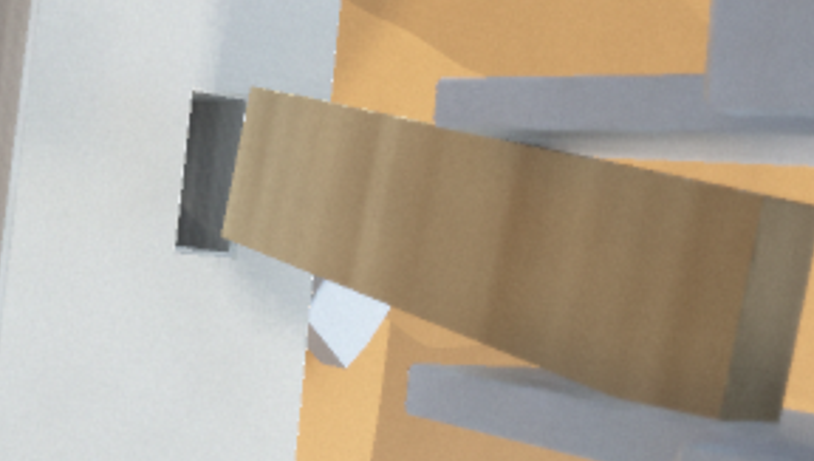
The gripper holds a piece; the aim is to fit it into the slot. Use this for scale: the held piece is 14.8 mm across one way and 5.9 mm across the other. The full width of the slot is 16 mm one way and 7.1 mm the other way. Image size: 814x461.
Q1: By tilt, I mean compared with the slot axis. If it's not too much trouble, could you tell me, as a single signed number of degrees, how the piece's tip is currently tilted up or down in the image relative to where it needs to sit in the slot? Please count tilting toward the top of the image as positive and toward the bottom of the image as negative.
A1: +8°

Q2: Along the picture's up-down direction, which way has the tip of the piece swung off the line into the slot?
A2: Upward

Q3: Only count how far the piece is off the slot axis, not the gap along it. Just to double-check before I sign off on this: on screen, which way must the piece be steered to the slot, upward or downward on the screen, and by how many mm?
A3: Downward, 1.1 mm

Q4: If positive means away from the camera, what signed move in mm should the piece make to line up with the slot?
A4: +0.7 mm

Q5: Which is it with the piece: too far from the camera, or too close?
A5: Too close to the camera, 0.7 mm.

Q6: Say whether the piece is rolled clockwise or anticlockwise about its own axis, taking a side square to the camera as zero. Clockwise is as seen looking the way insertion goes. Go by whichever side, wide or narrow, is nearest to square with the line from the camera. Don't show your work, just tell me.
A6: Anticlockwise

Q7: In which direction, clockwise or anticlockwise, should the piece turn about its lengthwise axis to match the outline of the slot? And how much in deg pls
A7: 0°

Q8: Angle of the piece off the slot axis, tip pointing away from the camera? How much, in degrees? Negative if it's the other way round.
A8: +7

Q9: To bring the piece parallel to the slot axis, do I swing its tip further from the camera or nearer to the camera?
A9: Nearer

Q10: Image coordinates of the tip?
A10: (260, 165)

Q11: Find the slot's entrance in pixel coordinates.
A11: (214, 172)

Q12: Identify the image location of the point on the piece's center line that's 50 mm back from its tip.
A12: (668, 289)

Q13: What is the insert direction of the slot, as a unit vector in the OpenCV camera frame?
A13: [-0.63, 0.00, 0.78]

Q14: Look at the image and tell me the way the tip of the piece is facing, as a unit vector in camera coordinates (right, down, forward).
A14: [-0.51, -0.12, 0.85]

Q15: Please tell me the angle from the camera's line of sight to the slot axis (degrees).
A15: 39°

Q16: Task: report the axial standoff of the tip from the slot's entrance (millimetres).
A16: 8.0 mm

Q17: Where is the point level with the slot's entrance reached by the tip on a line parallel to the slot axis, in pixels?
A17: (209, 161)

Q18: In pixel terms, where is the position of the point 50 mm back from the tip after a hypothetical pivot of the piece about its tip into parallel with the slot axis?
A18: (734, 193)

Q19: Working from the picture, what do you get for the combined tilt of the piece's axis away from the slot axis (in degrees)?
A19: 10°
